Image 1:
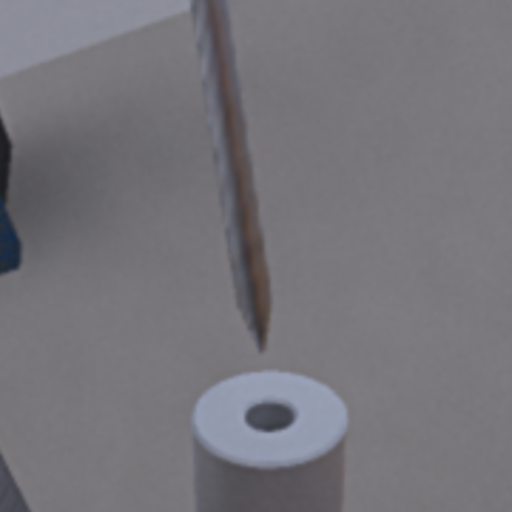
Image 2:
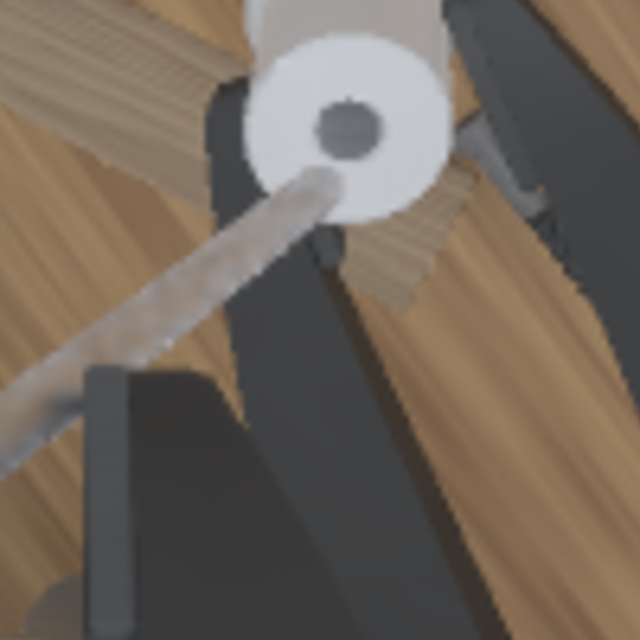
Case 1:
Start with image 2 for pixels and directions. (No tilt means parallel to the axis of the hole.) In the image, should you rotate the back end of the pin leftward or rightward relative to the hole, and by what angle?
Rightward, 13°

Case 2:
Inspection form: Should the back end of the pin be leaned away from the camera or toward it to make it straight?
The back end should be leaned 10° away from the camera.

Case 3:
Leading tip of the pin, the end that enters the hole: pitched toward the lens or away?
Away

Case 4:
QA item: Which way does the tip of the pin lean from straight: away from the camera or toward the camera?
The tip leans 10° away from the camera.
